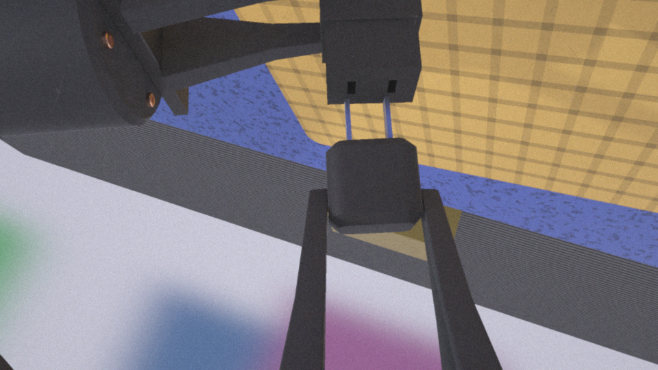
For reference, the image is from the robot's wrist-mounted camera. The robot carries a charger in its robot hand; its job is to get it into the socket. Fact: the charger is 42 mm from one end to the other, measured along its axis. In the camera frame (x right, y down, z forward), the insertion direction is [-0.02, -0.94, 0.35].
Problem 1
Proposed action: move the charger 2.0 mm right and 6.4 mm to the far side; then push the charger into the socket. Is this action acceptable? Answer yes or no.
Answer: No. That move goes the wrong way. Swing the charger's back end 4° to the near side, pivoting on its tip. Move the charger 2.0 mm right and 6.4 mm to the near side. Then push it straight in.
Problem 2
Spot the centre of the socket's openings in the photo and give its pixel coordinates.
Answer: (371,87)
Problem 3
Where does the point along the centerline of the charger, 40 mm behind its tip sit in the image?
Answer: (375,221)
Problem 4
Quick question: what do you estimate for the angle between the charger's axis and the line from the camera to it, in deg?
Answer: 64°
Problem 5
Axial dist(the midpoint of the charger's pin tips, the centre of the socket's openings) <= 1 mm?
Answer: Yes
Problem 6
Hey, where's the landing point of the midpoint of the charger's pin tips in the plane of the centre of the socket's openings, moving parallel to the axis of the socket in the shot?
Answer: (366,98)
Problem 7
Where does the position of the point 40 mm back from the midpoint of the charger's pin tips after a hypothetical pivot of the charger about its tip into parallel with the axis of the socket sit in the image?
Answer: (372,218)
